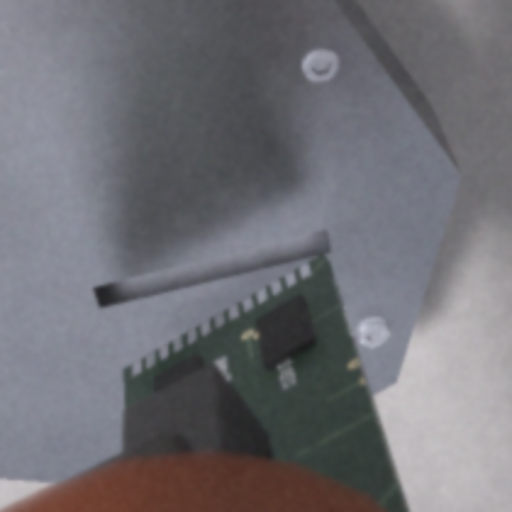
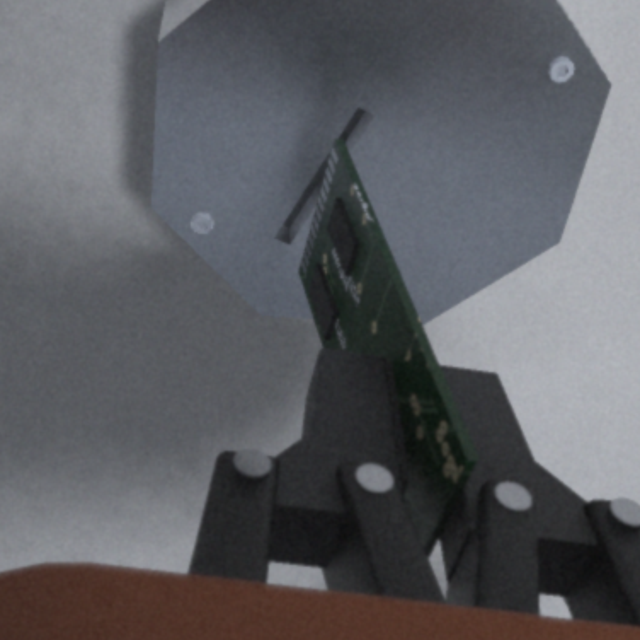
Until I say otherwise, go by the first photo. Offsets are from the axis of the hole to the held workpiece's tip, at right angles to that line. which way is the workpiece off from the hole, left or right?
right

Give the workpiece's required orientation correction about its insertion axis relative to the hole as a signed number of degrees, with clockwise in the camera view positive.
18°

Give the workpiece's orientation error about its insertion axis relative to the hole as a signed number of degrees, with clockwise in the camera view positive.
-18°

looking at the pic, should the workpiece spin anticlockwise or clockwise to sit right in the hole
clockwise

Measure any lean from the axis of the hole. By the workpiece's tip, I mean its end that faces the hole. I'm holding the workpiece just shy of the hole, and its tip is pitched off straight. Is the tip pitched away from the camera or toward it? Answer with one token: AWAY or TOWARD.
AWAY

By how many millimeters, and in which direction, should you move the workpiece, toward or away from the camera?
1 mm toward the camera

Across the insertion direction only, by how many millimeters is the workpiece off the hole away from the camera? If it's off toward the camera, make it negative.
+1 mm
